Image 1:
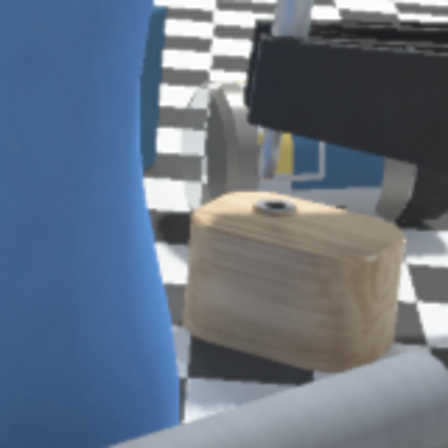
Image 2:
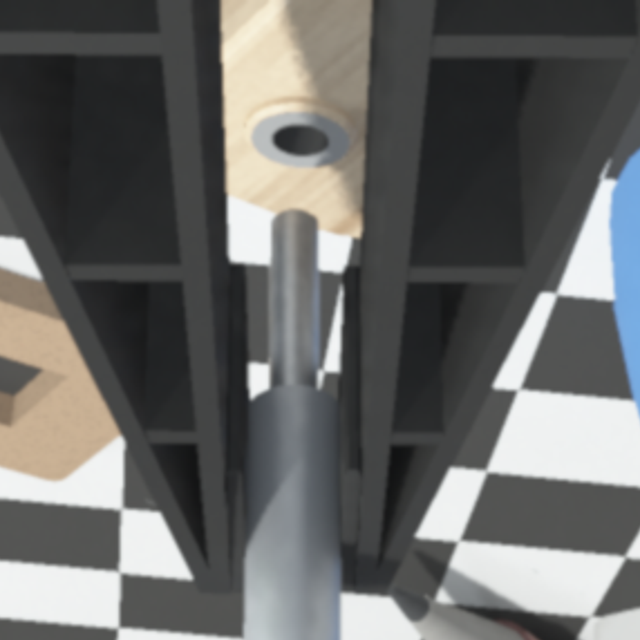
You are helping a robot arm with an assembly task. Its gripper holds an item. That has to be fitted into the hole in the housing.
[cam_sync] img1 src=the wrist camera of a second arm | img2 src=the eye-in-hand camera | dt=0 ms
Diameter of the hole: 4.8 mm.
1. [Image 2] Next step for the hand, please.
Swing the item's rear end 3 deg left and 4 deg away from the camera, pivoting on its tip. Shift the item 3 mm towards the camera. Then slide it straight in.
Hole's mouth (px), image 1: x=275, y=205
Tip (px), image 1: x=265, y=177
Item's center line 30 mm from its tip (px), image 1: x=289, y=38
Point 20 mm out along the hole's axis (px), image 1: x=284, y=111
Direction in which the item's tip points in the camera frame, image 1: [-0.16, 0.93, 0.32]
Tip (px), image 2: x=294, y=217
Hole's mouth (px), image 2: x=300, y=140
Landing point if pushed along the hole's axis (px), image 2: x=299, y=157
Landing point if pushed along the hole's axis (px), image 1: x=262, y=204

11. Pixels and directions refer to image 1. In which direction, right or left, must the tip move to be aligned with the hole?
Right

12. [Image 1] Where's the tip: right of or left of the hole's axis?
Left
